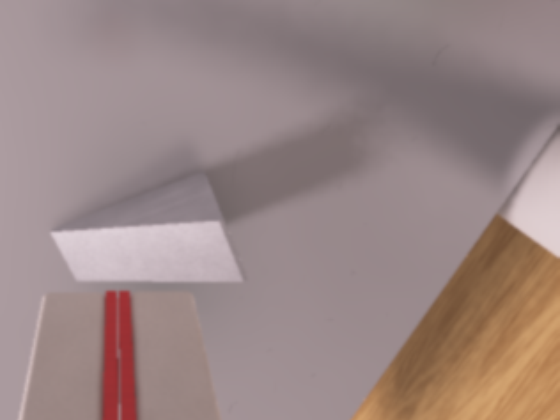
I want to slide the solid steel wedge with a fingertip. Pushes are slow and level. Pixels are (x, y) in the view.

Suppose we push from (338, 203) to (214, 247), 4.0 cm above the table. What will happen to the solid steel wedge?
It slides along with almost no turn.
